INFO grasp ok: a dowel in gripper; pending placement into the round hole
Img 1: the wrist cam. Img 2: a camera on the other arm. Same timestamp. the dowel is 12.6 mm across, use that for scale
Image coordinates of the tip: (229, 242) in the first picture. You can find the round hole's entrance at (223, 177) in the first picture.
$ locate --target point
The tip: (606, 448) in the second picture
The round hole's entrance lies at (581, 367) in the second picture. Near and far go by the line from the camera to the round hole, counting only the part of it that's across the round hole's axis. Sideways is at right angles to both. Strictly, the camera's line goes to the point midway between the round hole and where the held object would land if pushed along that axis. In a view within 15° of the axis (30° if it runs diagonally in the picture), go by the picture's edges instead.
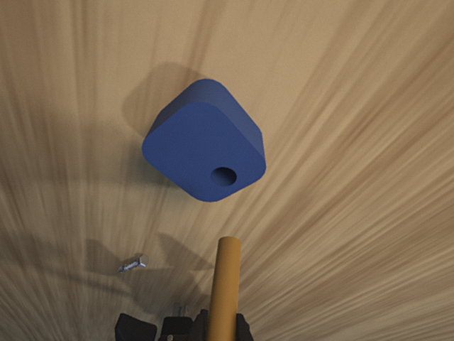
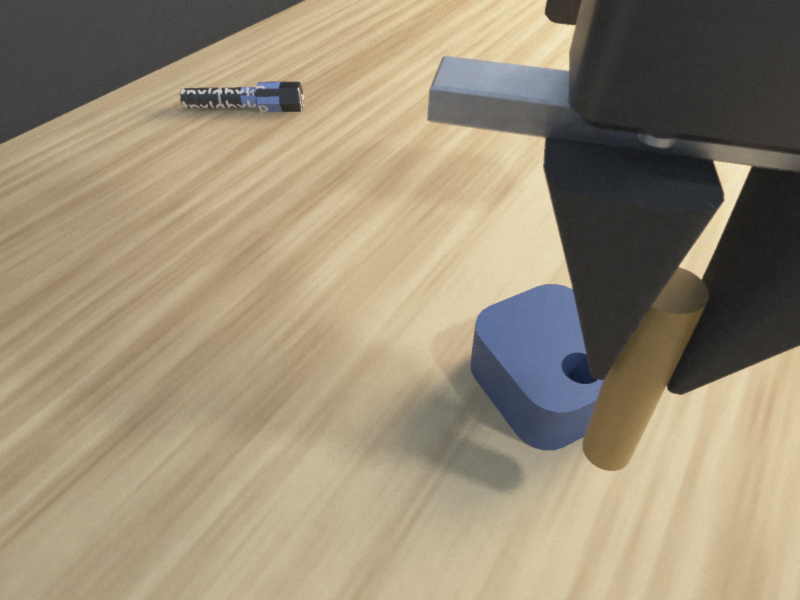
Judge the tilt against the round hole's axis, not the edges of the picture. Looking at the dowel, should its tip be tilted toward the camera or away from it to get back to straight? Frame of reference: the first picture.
away

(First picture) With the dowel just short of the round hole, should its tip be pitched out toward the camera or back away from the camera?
Back away from the camera

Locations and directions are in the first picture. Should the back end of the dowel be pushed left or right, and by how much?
Right, 3°

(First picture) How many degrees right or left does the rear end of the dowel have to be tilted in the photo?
3° right.

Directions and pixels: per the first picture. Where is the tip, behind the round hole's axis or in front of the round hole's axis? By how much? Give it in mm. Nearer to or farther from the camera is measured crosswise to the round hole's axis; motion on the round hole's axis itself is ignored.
Behind, 36 mm

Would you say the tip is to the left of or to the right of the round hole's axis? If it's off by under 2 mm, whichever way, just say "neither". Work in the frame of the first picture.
Right

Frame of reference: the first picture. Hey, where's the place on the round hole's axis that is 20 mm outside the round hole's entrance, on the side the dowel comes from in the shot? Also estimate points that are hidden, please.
(220, 209)

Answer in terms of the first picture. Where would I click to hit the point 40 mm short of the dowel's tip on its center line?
(221, 329)

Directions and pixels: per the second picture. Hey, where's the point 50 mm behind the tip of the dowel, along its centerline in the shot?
(654, 330)

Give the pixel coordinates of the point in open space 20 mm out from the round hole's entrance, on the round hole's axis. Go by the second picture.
(595, 328)

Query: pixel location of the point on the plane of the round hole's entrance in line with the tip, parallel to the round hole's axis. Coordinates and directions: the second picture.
(595, 471)

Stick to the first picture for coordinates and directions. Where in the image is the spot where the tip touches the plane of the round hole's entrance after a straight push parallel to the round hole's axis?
(230, 222)

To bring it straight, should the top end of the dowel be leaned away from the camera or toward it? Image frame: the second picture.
Lean it 3 degrees away from the camera.

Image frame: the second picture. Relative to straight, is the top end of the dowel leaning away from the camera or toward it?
It leans 3 degrees toward the camera.

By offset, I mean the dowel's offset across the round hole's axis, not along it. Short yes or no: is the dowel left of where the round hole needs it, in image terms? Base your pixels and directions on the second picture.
No

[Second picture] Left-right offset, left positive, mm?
-15 mm
